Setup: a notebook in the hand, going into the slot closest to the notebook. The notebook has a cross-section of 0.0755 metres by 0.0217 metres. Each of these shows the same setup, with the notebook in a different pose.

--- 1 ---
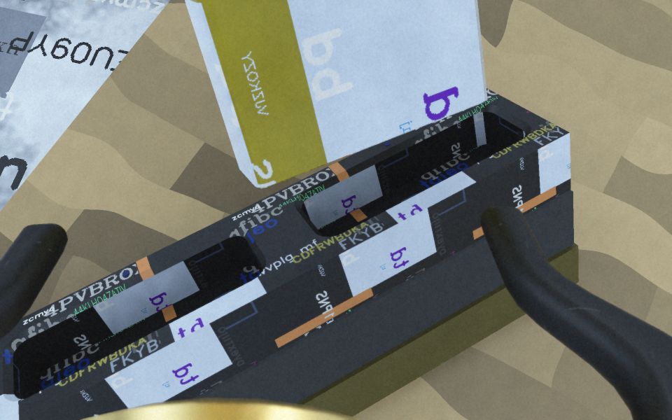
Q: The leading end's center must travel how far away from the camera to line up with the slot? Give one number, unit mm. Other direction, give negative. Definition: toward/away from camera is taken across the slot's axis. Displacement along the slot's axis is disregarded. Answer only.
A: 14.7

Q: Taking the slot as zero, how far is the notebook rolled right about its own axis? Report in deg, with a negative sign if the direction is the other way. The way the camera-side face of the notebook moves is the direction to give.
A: 1

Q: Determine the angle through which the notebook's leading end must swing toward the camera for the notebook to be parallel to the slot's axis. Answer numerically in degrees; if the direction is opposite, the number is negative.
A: -10
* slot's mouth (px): (412, 165)
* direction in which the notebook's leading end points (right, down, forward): [0.21, 0.85, 0.47]

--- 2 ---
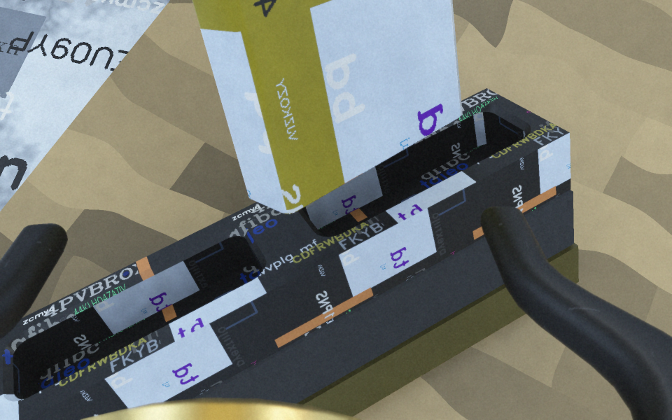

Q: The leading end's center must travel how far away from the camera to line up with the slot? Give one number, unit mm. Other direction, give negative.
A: 11.4

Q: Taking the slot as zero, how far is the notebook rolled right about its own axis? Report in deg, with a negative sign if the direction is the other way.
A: 18

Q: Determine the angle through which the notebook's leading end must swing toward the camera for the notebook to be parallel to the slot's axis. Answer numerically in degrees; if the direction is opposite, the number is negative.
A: -9
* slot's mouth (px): (412, 165)
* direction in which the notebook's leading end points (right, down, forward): [0.18, 0.86, 0.48]

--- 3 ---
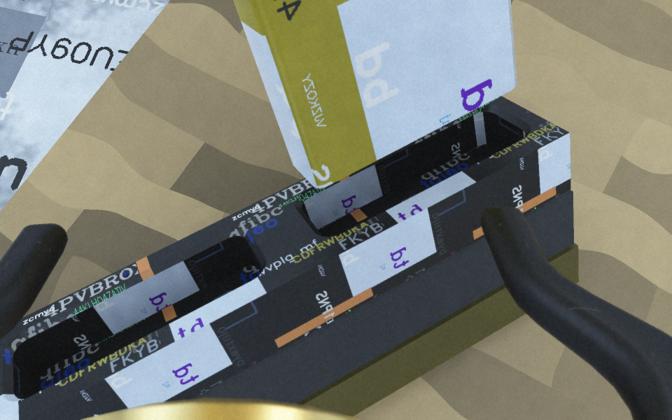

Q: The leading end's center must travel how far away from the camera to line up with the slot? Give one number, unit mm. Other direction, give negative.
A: 0.4

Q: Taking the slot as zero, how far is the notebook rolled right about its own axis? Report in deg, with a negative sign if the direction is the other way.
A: 1

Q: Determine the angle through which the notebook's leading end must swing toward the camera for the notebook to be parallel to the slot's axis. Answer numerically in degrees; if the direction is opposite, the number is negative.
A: 0
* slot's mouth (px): (412, 165)
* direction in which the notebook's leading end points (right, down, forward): [0.25, 0.75, 0.61]

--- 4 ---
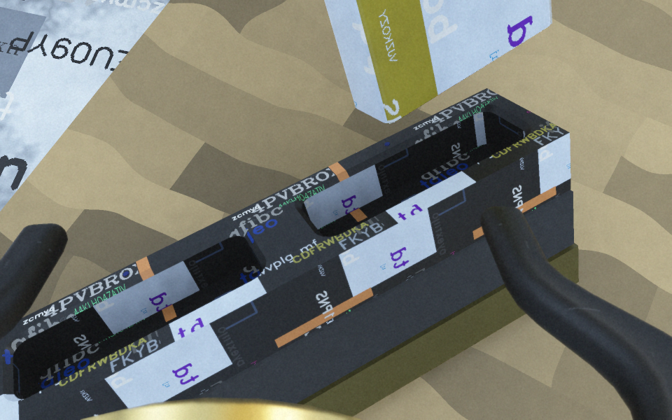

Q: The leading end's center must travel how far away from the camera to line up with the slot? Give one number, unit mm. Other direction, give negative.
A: -27.2

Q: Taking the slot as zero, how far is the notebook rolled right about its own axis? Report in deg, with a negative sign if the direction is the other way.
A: 8

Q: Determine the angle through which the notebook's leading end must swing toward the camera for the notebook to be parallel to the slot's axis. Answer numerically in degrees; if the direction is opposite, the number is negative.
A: 1
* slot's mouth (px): (412, 165)
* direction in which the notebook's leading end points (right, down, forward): [0.27, 0.74, 0.61]

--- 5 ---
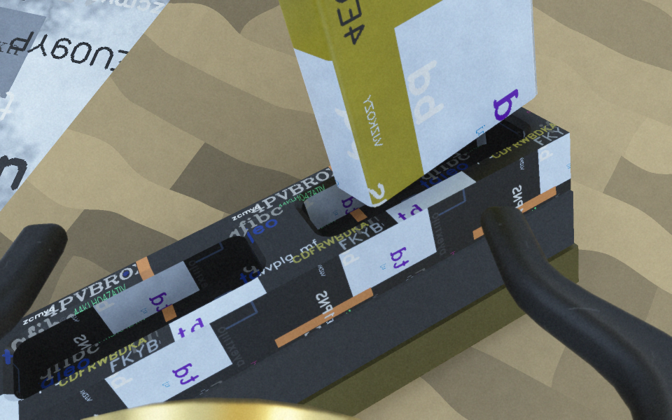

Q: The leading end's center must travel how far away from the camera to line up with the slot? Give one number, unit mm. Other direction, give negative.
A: -2.8

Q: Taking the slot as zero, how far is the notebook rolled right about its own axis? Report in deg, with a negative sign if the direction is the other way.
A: 11

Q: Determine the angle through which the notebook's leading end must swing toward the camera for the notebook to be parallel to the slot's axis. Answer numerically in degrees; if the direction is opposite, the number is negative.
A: 0
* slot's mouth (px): (412, 165)
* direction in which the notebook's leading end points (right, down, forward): [0.25, 0.75, 0.61]

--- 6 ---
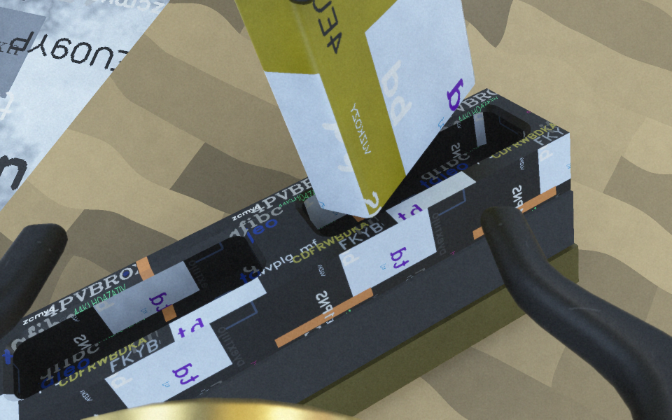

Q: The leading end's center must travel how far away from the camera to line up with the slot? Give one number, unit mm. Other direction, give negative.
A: -3.7

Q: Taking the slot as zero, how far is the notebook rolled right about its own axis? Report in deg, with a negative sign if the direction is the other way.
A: 30

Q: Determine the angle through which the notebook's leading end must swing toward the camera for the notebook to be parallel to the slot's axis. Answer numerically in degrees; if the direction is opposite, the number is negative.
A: 1
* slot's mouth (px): (412, 165)
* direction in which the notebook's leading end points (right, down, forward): [0.29, 0.73, 0.62]
